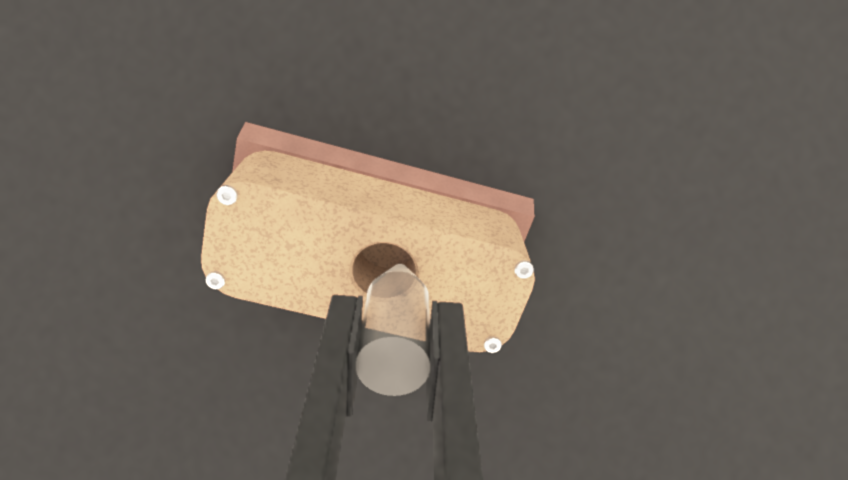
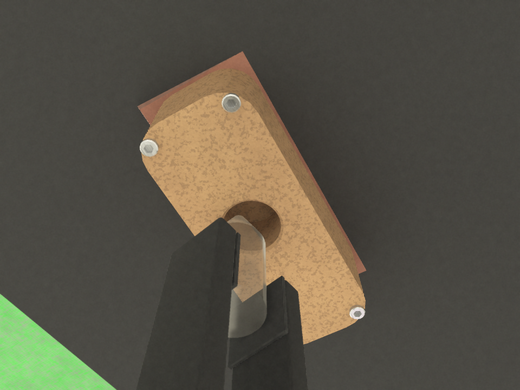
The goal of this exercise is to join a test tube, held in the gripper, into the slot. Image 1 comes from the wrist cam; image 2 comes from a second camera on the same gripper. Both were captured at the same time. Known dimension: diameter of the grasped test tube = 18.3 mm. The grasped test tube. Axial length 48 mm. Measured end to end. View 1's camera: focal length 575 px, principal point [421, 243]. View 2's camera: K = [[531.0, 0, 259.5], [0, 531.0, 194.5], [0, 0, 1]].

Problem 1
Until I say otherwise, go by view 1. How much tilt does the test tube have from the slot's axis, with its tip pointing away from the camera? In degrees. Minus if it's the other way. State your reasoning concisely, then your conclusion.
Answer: Tip at [399, 270]
30 mm back along its center line: [395, 325]
If it were straight, that would be at [396, 325]
The difference has a component of 0.2 px further from the camera
At about 3.03 px/mm, that's 0.2 / 3.03 = 0.1 mm
Its tail end leans asin(0.1 / 30) = 0° that way
Answer: 0
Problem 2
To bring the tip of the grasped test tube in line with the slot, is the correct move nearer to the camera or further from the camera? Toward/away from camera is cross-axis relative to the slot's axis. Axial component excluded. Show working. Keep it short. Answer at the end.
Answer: View 1: tip at [399, 270], slot at [383, 272]
View 2: tip at [238, 220], slot at [251, 227]
Let g be the gap along the axis, d the offset away from view 1's camera, and s the offset to the right in view 1
s ≈ 5.0 mm
In view 1 it looks -1.4 mm out along the axis: 0.5 g + 0.86 d - 0.02 s = -1.4
In view 2 it looks -2.3 mm out along the axis: 0.52 g - 0.56 d - 0.65 s = -2.3
Solving: g = 0.1 mm, d = -1.6 mm
Answer: Further
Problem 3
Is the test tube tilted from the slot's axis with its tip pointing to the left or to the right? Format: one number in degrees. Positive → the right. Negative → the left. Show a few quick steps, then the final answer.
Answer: Tip at [399, 270]
30 mm back along its center line: [395, 325]
If it were straight, that would be at [396, 325]
The difference has a component of 0.3 px to the left
At about 3.68 px/mm, that's 0.3 / 3.68 = 0.1 mm
Its tail end leans asin(0.1 / 30) = 0° that way
Answer: 0
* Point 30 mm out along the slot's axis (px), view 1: [377, 327]
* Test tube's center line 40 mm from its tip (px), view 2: [233, 293]
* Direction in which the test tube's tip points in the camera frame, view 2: [0.00, -0.46, 0.89]
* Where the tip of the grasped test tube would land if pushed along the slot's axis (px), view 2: [238, 220]
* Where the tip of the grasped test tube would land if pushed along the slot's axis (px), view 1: [400, 269]
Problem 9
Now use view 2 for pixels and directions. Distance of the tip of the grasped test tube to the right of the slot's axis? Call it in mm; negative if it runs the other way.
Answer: -4.5
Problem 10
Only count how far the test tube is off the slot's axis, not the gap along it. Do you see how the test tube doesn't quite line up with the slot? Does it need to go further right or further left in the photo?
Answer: It needs to go further right.
